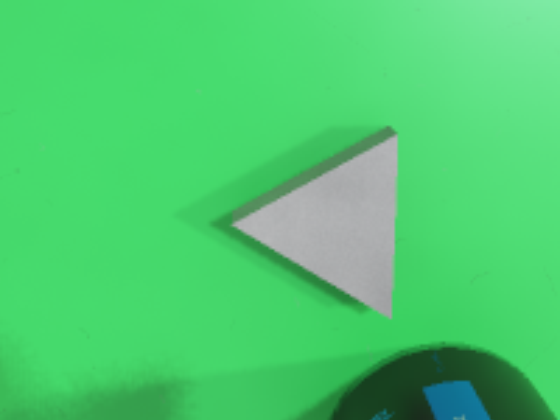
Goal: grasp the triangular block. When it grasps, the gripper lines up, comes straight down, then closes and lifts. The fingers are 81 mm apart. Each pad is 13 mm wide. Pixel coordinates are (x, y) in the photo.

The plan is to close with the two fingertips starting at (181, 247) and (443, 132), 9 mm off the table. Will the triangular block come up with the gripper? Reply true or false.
true
